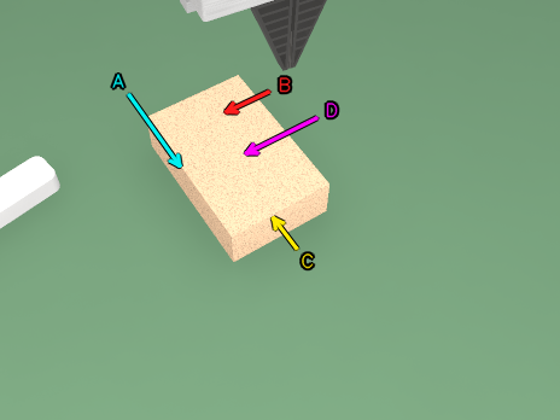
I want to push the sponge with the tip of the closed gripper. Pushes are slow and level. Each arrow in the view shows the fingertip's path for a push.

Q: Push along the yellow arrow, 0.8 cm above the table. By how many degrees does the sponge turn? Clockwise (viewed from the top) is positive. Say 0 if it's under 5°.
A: 0
